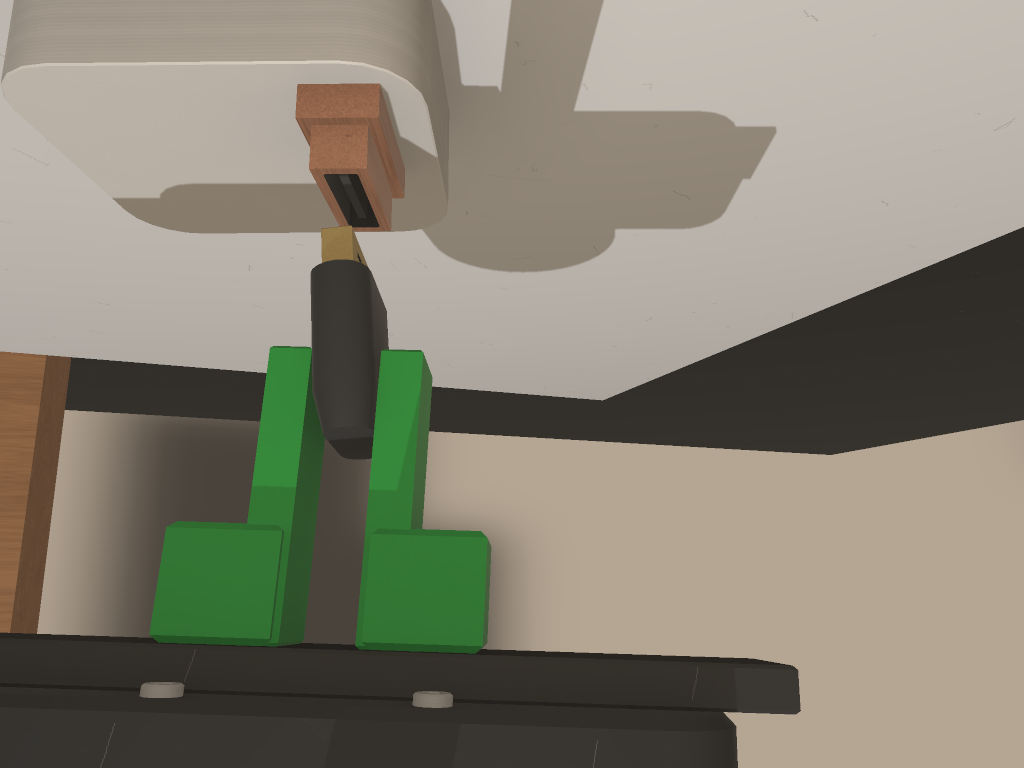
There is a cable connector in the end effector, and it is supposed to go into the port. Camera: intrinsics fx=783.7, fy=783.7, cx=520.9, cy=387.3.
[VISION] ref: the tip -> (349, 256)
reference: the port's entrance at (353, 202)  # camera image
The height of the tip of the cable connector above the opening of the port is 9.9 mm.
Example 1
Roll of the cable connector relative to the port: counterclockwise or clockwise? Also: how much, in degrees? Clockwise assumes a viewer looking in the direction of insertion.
0°

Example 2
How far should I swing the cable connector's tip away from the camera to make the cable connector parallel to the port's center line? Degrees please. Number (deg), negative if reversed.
-8

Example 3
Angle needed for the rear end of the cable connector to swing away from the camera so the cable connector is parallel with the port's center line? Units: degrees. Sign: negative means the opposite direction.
8

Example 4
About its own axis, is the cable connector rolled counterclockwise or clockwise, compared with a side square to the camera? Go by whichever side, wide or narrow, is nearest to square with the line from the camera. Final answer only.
counterclockwise
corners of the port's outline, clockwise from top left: (322, 174), (357, 173), (380, 227), (349, 227)
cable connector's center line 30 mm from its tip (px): (355, 425)
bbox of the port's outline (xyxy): [322, 173, 380, 227]
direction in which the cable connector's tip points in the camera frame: [-0.11, -0.94, 0.34]
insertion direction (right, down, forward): [-0.01, -0.97, 0.23]
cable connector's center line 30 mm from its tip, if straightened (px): (342, 431)
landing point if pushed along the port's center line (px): (351, 202)
